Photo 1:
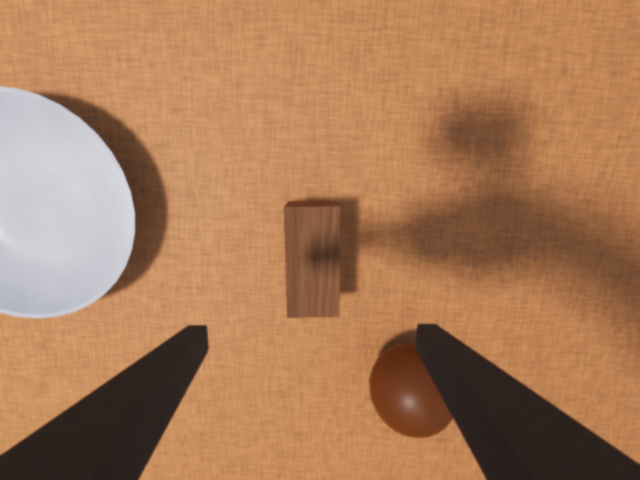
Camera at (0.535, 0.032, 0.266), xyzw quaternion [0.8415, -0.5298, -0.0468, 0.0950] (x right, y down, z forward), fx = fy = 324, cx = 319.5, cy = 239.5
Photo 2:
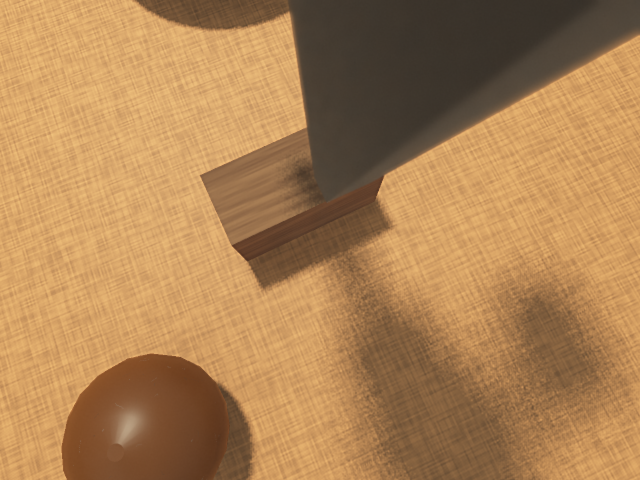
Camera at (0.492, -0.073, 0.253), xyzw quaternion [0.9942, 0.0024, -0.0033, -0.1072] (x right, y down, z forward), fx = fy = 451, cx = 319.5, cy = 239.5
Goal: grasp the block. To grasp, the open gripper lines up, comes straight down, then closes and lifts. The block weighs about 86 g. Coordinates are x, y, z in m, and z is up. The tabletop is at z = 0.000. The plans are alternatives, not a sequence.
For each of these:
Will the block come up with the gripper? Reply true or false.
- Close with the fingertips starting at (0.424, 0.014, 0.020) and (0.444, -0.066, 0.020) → false
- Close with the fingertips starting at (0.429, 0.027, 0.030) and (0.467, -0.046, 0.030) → true
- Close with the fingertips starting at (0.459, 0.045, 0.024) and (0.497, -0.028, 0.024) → true
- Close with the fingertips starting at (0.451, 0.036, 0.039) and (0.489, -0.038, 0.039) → true
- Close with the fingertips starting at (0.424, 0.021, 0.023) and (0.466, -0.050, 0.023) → true
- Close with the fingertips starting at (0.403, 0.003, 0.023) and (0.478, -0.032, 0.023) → false
